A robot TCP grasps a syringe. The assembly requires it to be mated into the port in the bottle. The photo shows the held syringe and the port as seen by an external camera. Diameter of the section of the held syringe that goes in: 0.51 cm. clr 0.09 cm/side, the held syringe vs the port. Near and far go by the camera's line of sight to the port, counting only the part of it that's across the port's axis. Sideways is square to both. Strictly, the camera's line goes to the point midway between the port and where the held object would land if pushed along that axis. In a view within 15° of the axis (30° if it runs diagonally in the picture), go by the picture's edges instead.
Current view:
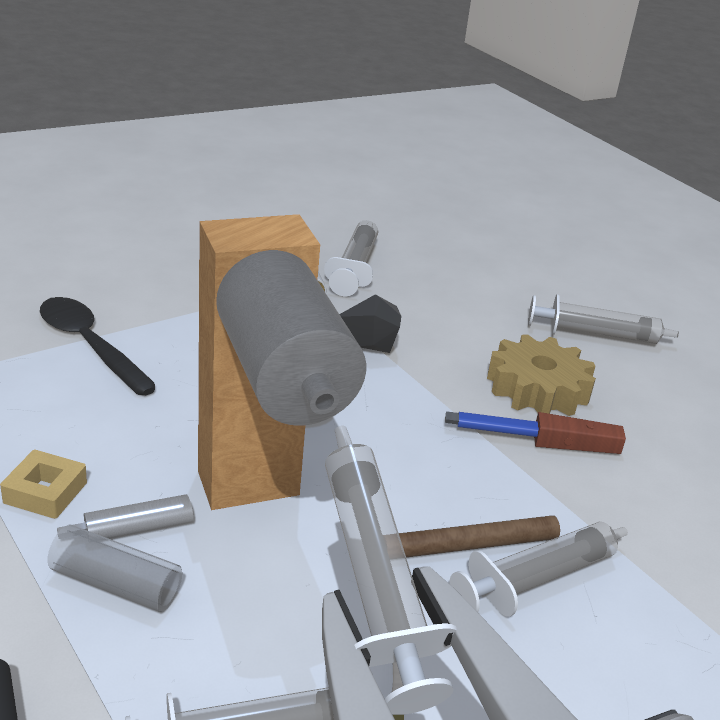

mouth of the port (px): [324, 401]
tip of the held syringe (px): [340, 429]
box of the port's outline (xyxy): [315, 393, 333, 409]
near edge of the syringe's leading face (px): [338, 426]
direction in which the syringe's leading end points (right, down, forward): [-0.24, -0.75, 0.61]
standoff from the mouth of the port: 20.2 mm
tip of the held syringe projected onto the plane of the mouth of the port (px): [321, 394]
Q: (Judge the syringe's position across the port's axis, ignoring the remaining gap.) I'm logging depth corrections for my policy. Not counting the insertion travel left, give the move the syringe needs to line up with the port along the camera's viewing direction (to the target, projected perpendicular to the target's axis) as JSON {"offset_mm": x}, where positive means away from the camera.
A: {"offset_mm": 3.7}
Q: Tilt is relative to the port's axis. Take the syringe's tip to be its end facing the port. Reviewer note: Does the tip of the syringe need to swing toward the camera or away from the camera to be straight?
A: The tip needs to swing 12° away from the camera.
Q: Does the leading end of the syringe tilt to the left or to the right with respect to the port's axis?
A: right
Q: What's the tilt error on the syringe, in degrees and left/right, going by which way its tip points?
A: 10° right
